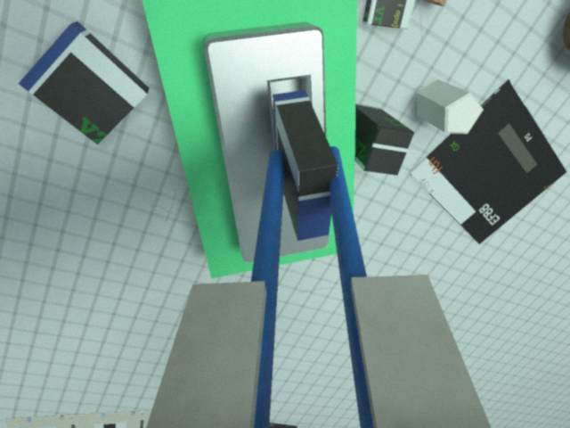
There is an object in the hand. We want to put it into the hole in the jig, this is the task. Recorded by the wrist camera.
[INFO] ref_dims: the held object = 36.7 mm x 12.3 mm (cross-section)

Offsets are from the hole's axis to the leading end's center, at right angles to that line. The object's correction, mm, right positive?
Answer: 4.3 mm
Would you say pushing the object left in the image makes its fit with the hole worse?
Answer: Yes
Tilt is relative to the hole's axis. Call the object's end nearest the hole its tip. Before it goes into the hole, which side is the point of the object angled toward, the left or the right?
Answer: It's angled toward the left.
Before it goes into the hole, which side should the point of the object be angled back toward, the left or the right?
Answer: It should be angled back toward the right.
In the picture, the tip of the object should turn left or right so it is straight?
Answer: right
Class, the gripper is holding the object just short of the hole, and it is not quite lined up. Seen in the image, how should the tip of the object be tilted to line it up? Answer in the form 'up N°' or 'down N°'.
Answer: down 19°
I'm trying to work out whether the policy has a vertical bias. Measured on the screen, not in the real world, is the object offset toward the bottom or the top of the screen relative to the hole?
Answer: Top
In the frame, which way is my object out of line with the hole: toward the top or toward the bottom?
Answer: top
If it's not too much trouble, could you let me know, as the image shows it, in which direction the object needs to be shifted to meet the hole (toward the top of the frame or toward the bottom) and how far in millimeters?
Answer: Toward the bottom of the frame, 2.9 mm
